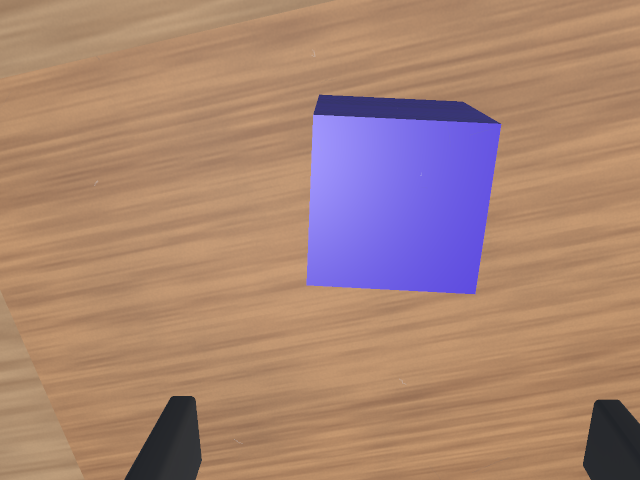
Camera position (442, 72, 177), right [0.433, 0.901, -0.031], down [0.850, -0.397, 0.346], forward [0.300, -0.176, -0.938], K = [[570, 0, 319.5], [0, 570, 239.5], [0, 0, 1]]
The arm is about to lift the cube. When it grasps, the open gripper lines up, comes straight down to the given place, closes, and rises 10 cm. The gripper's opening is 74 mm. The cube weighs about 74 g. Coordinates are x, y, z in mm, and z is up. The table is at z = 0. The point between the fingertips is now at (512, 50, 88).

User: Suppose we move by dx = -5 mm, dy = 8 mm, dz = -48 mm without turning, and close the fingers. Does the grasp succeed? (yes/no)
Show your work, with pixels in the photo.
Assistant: Open fingertips: (256, 286) and (537, 287)
Their height above the table: 40 mm
Way in: clear.
The fingers overlap it by 4 mm from their tips.
Width at the pads: 42 mm
Once gripped, the pads press on it head-on.
Weight: about 74 g
Center of mass: (390, 186), 20 mm horizontally from the middle of where it's gripped
The pads can hold that.
Answer: yes

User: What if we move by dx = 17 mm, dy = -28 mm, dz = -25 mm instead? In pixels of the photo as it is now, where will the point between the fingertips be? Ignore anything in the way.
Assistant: (307, 454)

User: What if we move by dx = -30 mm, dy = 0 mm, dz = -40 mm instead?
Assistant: (328, 230)

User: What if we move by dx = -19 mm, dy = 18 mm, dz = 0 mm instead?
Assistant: (441, 318)

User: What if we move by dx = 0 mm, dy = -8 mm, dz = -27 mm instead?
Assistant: (351, 367)

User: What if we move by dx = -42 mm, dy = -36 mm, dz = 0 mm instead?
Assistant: (114, 327)

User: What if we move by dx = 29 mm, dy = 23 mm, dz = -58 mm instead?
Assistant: (484, 348)
